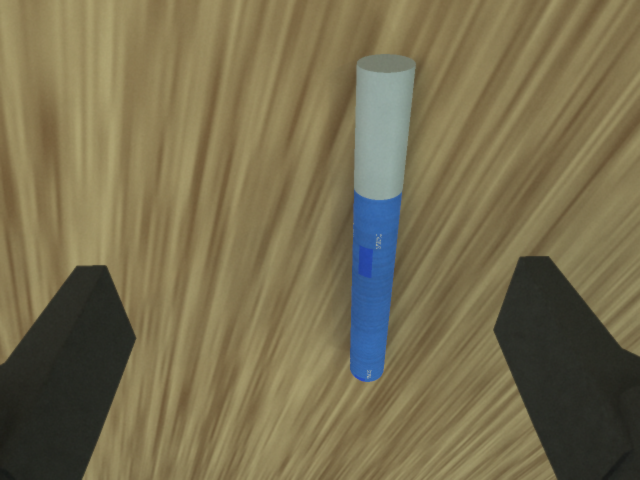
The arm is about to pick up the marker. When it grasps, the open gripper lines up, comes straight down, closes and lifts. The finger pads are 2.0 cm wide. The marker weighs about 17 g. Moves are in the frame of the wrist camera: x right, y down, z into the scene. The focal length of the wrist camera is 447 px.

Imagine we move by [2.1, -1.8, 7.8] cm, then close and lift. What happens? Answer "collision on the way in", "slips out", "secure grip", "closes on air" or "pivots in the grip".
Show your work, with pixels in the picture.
Open fingertips: [277, 223] and [474, 219]
Their height above the table: 0.6 cm
Way in: clear.
The fingers overlap it by 1.0 cm from their tips.
Width at the pads: 1.5 cm
Once gripped, the pads press on it head-on.
Weight: about 17 g
Center of mass: [373, 254], 1.4 cm horizontally from the middle of where it's gripped
The pads can hold that.
Answer: secure grip
